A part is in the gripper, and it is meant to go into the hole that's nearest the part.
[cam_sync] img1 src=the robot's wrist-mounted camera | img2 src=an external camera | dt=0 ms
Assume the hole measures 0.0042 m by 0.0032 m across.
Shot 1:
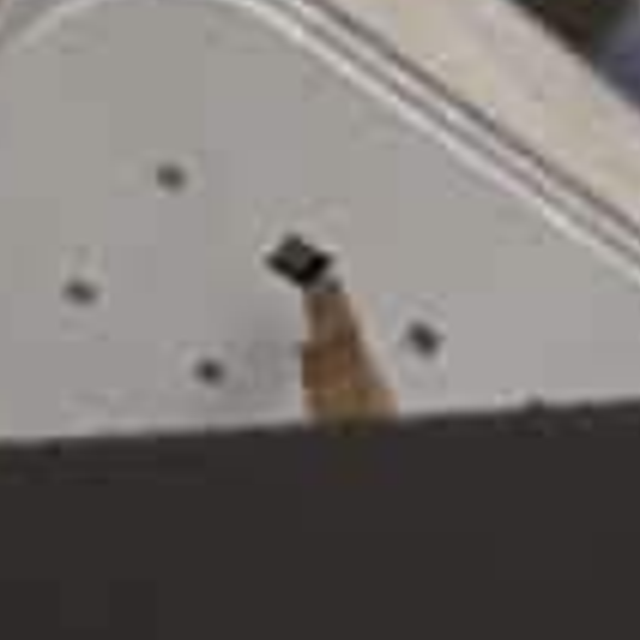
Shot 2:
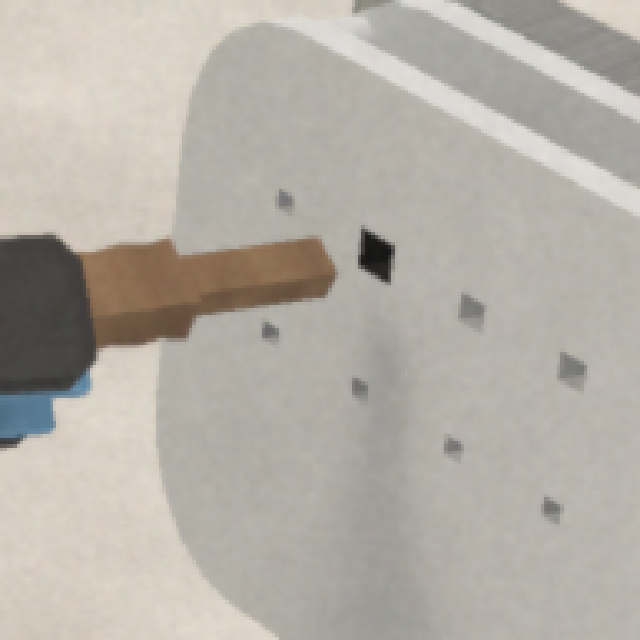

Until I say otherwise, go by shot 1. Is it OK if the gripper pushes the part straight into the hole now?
No. Tilt the part's tail end 5° right and 5° farther from the camera, pivoting on its tip. Roll it 27° counterclockwise, as seen from its tail end. Shift the part 0.9 mm left and 0.7 mm closer to the camera. Then push it straight in.
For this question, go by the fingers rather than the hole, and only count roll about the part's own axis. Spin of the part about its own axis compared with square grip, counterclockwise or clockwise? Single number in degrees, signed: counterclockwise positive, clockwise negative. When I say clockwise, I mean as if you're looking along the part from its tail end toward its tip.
20
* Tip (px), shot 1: (329, 299)
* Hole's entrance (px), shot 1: (299, 262)
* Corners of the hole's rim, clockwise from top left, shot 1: (291, 231), (335, 260), (308, 293), (264, 264)
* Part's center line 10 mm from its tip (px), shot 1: (342, 359)
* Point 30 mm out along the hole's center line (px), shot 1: (388, 471)
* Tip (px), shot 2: (323, 266)
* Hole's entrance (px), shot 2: (376, 256)
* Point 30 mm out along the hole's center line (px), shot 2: (44, 314)
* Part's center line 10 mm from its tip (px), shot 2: (205, 283)
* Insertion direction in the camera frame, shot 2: [0.87, -0.21, 0.46]
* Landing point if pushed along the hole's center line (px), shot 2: (385, 255)
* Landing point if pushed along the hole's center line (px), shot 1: (314, 265)
